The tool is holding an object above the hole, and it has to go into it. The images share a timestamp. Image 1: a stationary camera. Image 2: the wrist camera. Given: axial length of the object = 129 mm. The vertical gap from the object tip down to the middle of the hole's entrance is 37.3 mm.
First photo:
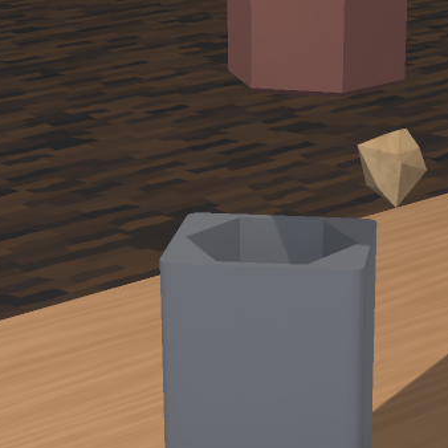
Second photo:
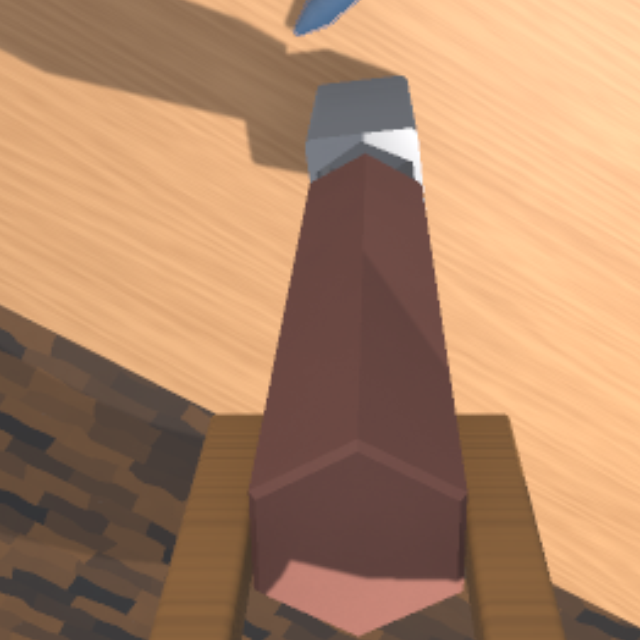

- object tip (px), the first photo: (315, 79)
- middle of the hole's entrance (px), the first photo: (271, 240)
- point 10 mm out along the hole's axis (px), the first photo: (271, 197)
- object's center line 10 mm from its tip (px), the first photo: (315, 34)
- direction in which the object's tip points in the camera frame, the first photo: [0.00, 0.91, 0.41]
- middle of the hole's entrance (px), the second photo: (367, 193)
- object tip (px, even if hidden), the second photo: (365, 211)
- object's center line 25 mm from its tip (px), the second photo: (364, 248)
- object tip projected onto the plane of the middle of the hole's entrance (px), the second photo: (365, 167)
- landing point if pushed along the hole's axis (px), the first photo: (313, 242)

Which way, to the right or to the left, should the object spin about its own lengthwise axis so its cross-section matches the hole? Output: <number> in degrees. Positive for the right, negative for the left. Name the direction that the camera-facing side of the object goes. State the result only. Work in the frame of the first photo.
7

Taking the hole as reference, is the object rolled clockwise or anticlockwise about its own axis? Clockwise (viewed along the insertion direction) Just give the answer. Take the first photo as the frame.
clockwise
